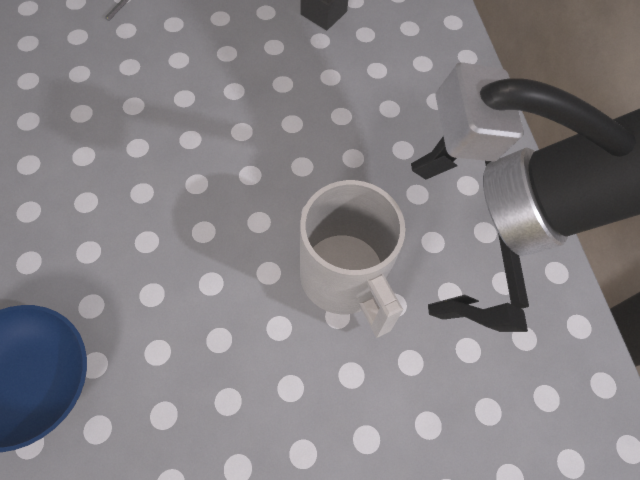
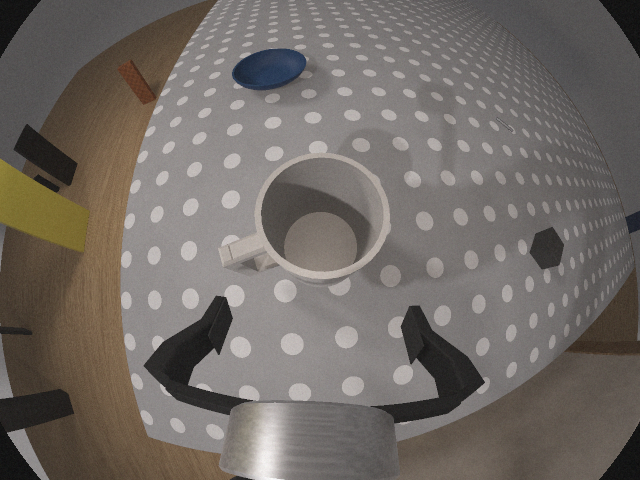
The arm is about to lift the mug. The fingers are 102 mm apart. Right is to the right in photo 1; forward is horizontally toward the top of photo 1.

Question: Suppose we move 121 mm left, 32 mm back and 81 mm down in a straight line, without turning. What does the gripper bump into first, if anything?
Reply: The mug
